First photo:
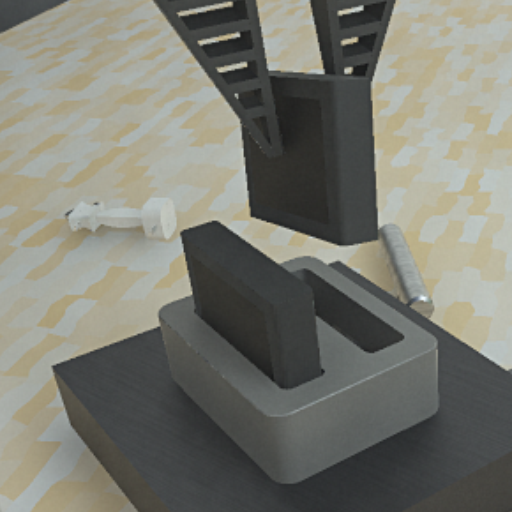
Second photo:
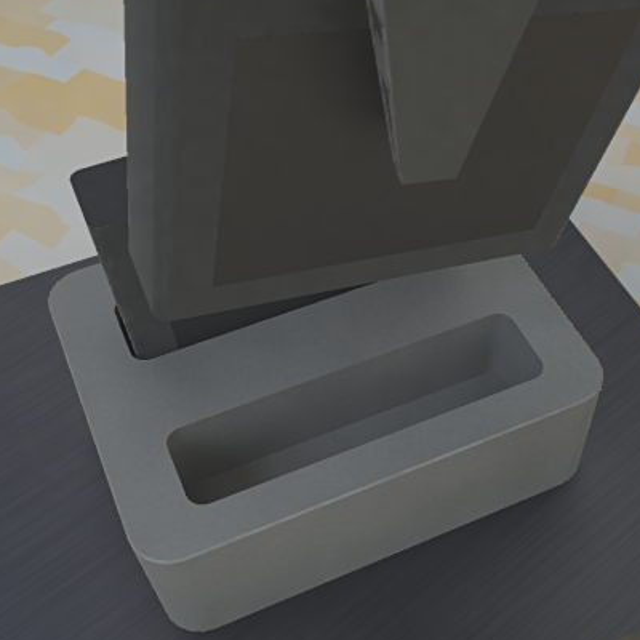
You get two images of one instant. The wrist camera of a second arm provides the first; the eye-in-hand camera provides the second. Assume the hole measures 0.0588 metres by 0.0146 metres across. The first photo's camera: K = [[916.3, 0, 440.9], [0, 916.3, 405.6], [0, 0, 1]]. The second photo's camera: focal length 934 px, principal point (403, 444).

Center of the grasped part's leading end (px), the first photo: (310, 226)
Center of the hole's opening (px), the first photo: (335, 307)
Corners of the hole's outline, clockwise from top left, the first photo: (269, 280), (305, 267), (408, 338), (369, 355)
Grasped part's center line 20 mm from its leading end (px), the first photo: (305, 159)
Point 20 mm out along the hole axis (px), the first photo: (329, 252)
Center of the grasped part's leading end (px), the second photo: (357, 243)
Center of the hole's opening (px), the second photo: (360, 402)
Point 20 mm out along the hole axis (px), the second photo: (354, 316)
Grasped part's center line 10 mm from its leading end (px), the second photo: (373, 188)
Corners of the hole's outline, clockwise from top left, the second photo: (161, 433), (505, 309), (549, 372), (191, 510)
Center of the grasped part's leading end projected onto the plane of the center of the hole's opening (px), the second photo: (365, 377)
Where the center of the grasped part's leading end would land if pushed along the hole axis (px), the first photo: (319, 308)
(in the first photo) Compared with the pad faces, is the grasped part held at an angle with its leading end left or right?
Left
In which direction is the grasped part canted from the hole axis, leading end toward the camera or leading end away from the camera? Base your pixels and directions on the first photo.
Toward
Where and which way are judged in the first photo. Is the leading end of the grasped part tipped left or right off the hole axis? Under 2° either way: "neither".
neither
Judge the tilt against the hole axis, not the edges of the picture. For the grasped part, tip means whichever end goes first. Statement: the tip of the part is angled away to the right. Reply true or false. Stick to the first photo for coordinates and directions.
false
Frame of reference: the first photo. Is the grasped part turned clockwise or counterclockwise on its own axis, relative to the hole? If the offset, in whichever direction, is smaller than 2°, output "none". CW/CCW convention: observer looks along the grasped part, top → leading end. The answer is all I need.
none
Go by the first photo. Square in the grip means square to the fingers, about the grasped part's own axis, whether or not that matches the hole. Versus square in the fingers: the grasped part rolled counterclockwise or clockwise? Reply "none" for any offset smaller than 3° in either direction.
Counterclockwise
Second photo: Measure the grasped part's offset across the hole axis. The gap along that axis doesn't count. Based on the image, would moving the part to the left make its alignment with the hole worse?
No
